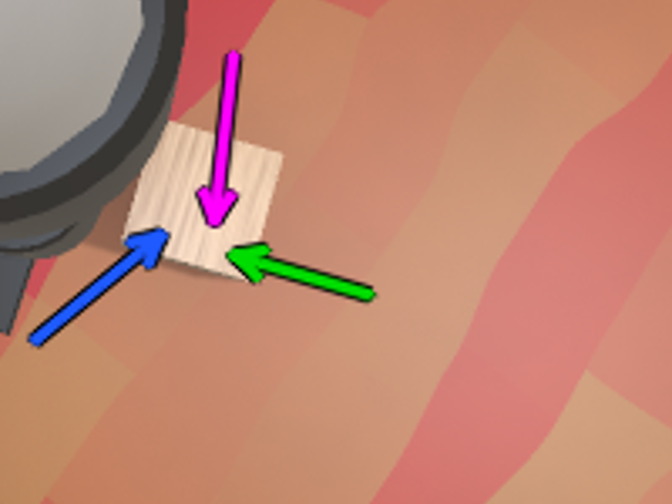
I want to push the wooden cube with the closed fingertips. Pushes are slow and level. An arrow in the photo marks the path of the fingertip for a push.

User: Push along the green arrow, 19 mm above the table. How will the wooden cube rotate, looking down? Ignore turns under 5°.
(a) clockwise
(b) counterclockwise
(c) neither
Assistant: a
